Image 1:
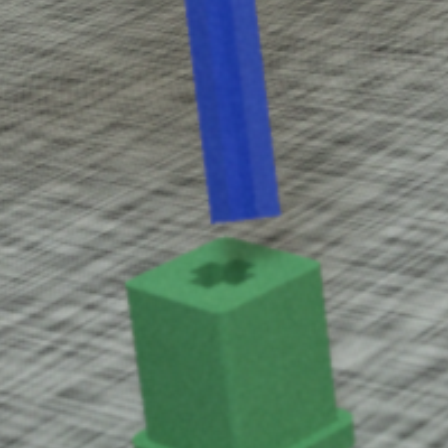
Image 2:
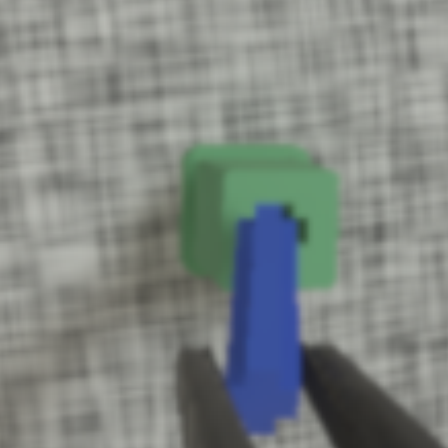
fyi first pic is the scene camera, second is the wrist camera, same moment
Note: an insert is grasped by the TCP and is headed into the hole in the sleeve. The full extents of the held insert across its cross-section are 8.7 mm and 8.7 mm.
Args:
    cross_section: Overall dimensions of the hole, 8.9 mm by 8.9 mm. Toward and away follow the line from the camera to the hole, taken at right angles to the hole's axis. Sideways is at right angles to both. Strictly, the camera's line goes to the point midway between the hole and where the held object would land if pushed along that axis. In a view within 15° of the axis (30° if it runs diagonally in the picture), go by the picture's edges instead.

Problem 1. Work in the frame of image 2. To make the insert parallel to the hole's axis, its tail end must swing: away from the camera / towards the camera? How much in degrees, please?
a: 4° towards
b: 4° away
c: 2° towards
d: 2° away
b
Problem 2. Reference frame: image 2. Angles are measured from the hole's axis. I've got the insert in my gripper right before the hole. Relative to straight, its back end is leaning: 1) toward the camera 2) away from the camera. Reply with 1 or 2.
1
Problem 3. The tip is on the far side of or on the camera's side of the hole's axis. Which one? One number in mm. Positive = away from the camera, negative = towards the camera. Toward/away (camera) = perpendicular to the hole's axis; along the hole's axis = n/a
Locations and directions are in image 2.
-4
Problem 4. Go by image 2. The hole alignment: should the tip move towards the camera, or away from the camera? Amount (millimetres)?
4 mm away
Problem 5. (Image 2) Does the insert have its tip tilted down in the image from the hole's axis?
no
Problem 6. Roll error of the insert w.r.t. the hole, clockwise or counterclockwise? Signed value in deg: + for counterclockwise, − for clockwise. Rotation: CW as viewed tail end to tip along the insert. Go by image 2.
0
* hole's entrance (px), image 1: (222,273)
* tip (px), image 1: (246,219)
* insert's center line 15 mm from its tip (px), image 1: (232,104)
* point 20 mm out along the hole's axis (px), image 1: (204,128)
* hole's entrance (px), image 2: (281,231)
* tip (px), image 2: (266,230)
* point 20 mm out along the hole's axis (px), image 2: (318,254)
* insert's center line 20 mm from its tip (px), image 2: (264,291)
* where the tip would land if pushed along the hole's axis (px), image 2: (255,223)
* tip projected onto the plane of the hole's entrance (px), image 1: (251,264)
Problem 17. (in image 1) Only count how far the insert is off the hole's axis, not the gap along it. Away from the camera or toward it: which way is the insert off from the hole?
away
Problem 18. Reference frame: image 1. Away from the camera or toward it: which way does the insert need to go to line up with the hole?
toward
